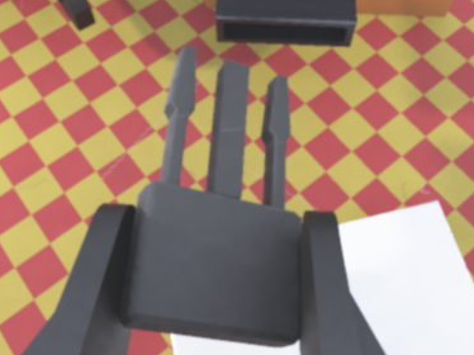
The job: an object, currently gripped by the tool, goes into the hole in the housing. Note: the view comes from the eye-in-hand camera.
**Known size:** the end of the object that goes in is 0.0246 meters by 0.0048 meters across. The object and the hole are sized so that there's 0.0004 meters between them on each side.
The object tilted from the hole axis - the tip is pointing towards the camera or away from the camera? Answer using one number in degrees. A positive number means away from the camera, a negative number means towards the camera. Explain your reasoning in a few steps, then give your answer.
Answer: Tip at (233, 67)
50 mm back along its center line: (211, 334)
If it were straight, that would be at (216, 336)
The difference has a component of 1.5 px towards the camera
At about 1.0 px/mm, that's 1.5 / 1.0 = 1.5 mm
Its back end leans asin(1.5 / 50) = 2° that way, so its tip points away from the camera
Answer: +2

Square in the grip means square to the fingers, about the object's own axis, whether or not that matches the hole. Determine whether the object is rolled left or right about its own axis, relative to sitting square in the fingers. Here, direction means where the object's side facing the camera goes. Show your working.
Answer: Across its tip, its midline runs from (180, 51) to (282, 83)
Square in the fingers, that would run from (177, 65) to (289, 70)
So it's rolled about 25° right
Answer: right

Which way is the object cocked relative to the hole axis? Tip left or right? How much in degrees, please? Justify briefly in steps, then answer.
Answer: Tip at (233, 67)
50 mm back along its center line: (211, 334)
If it were straight, that would be at (216, 336)
The difference has a component of 3.6 px left
At about 6.47 px/mm, that's 3.6 / 6.47 = 0.6 mm
Its back end leans asin(0.6 / 50) = 1° that way, so its tip points right
Answer: right, 1°

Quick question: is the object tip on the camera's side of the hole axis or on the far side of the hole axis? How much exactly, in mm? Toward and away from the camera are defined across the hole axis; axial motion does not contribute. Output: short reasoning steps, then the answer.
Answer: Tip at (233, 67), hole at (284, 33)
Gap along the axis ≈ 9.0 mm
Pushed straight in, it lands at (235, 31)
Its miss has a component of 0.4 px towards the camera
Scale that way ≈ 2.93 px/mm
Offset = 0.4 / 2.93 = 0.1 mm
Answer: camera's side, 0.1 mm

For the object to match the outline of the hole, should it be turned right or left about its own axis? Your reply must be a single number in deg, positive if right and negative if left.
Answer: -25

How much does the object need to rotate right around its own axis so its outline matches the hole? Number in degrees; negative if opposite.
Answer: -25
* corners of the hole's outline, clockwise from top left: (222, 22), (348, 27), (344, 44), (223, 39)
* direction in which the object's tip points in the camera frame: [0.05, -0.85, 0.52]
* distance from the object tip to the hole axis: 10.0 mm
